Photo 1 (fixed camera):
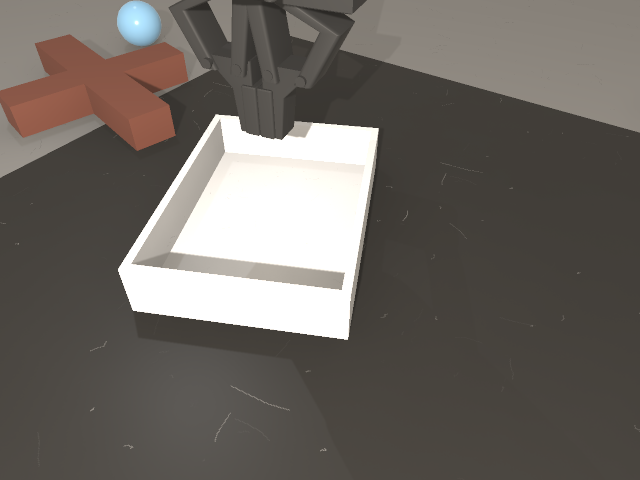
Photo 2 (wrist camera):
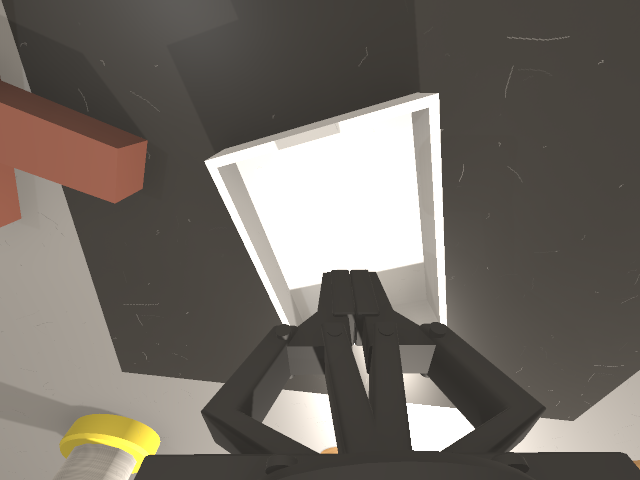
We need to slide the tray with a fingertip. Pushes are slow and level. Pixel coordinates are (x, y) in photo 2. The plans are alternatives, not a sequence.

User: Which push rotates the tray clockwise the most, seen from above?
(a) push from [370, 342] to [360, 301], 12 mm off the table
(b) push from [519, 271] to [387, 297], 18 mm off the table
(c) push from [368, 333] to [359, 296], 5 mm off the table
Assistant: (b)

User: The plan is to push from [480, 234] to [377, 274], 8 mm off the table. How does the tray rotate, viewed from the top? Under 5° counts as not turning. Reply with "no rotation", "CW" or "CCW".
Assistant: CW

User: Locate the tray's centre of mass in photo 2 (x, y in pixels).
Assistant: [345, 242]
